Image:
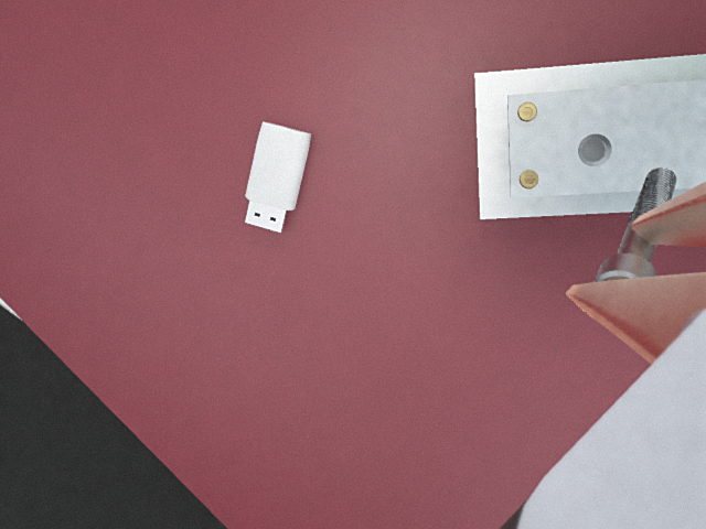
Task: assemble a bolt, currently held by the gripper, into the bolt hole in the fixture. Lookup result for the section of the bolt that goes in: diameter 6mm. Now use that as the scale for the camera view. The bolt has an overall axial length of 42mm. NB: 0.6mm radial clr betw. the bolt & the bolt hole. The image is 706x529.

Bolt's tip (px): [661, 179]
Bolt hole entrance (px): [594, 150]
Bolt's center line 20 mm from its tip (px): [644, 228]
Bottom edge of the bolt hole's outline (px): [594, 162]
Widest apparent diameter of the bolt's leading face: 31 px
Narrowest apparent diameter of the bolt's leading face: 26 px
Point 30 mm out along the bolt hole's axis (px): [615, 152]
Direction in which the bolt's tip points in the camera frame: [0.47, -0.53, 0.71]
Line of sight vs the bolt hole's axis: 10°
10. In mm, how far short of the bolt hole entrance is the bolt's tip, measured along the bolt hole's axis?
Hard to tell from nearly end-on: probably 51 to 75 mm. A side view would help.
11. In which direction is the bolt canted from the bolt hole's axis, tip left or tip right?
Right
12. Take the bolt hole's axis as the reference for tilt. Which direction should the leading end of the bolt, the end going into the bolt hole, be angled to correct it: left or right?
left
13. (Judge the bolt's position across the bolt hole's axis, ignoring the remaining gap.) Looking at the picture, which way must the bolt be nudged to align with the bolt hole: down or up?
Up
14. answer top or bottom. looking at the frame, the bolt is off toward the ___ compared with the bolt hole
bottom
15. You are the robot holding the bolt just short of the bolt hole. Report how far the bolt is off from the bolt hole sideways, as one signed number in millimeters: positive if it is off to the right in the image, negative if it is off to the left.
+1.0 mm
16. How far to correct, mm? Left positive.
1.0 mm
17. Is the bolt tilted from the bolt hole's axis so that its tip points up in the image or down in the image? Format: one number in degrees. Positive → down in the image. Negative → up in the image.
-23
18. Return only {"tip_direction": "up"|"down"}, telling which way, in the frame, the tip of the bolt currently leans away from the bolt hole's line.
{"tip_direction": "up"}
